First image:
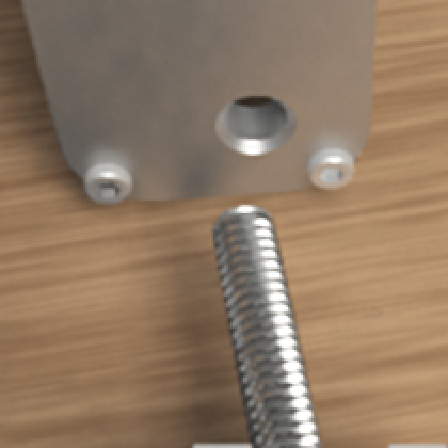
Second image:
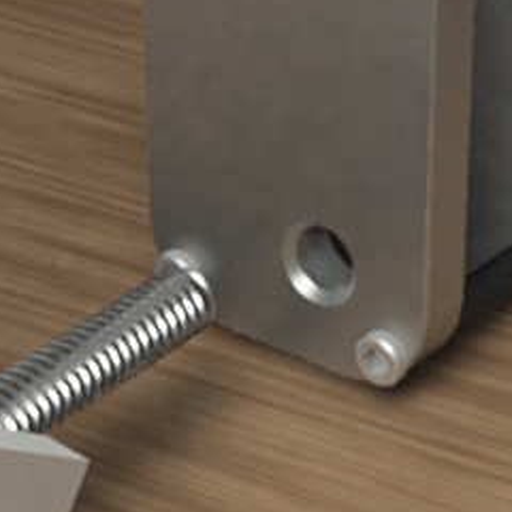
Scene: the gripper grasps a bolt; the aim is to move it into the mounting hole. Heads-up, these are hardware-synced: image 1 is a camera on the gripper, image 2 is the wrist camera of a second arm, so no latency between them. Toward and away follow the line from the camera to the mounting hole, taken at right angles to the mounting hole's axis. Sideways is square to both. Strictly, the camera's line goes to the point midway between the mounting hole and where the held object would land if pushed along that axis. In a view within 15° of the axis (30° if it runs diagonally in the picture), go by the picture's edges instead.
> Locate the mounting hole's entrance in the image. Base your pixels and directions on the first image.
(256, 125)

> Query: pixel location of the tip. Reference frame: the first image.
(243, 225)

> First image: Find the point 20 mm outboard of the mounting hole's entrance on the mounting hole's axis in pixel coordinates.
(265, 244)

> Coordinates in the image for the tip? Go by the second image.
(187, 297)

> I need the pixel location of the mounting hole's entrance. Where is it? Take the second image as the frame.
(318, 263)

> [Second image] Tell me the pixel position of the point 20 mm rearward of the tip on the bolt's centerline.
(73, 372)

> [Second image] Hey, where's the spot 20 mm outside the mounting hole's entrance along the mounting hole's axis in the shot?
(205, 333)

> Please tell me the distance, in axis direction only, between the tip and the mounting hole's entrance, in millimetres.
19.8 mm

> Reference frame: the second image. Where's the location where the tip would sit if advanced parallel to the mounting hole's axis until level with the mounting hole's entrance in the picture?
(300, 229)

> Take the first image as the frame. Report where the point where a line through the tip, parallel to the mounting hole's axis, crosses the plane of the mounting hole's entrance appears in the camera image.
(234, 107)

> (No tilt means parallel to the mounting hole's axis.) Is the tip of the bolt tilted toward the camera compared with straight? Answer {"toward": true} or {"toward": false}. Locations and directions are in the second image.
{"toward": false}

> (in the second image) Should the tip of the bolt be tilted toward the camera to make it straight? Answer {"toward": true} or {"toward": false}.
{"toward": true}

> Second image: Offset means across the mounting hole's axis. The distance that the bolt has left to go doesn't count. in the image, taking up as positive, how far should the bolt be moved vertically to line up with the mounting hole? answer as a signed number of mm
-4.4 mm

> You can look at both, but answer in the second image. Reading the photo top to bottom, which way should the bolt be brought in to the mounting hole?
Toward the bottom

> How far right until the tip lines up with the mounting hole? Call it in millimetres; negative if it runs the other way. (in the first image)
2.6

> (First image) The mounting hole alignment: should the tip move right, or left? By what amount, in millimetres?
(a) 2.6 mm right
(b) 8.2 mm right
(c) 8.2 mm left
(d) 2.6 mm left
a
